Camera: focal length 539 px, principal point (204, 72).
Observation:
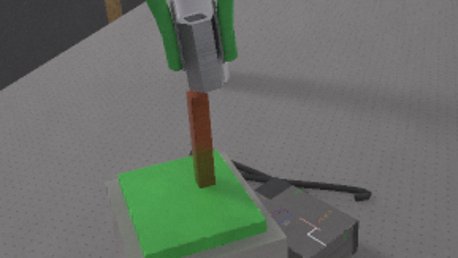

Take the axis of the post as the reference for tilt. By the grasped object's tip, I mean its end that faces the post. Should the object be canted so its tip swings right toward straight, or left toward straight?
Left
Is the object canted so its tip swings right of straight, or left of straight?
Right
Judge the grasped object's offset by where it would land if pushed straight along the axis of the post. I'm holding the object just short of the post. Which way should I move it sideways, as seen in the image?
Left.
